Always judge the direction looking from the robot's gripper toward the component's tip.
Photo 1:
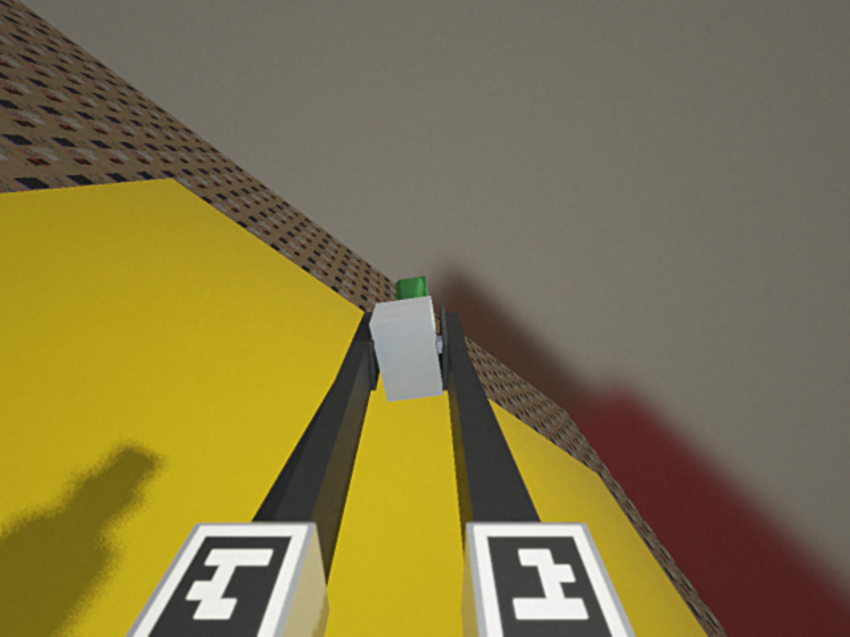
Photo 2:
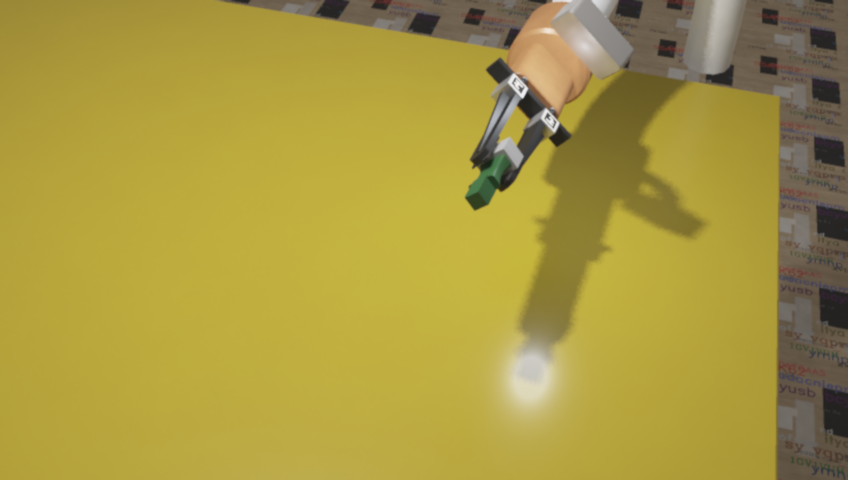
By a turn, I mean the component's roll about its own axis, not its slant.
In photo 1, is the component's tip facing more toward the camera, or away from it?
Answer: away
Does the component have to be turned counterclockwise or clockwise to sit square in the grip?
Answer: clockwise
